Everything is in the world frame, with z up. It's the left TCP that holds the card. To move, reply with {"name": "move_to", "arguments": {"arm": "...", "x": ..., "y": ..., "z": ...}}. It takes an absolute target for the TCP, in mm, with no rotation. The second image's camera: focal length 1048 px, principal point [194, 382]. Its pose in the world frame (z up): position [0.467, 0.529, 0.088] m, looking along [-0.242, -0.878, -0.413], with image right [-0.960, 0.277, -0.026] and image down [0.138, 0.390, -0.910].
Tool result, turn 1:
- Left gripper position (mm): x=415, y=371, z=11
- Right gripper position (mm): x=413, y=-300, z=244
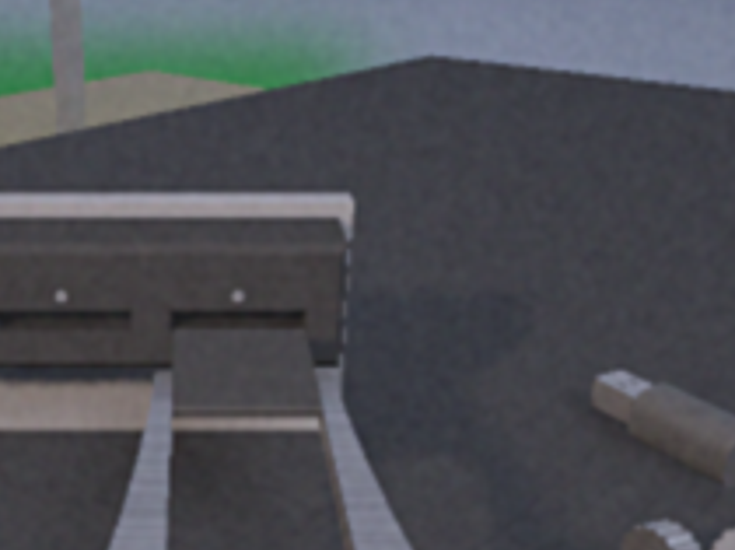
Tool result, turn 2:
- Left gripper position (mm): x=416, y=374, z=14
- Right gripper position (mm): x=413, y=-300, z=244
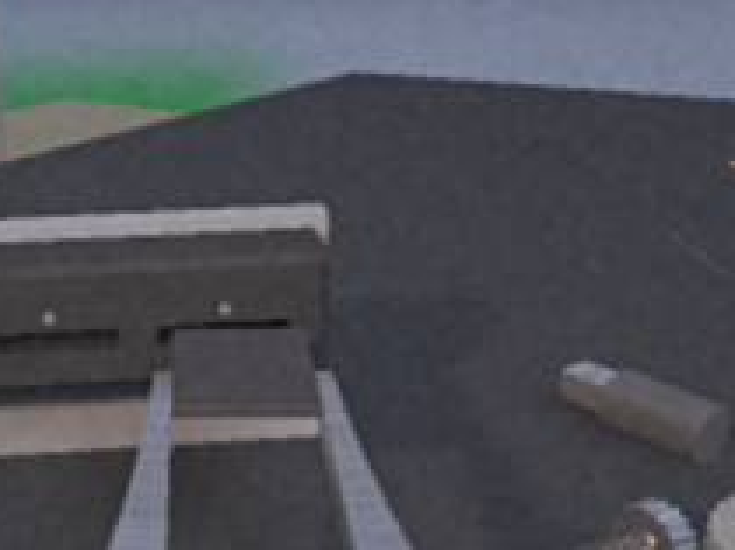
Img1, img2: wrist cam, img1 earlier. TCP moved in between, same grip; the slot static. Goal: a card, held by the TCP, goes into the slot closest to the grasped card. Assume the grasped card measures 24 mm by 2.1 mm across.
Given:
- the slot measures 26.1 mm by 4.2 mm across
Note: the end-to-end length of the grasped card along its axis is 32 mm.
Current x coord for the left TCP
416 mm
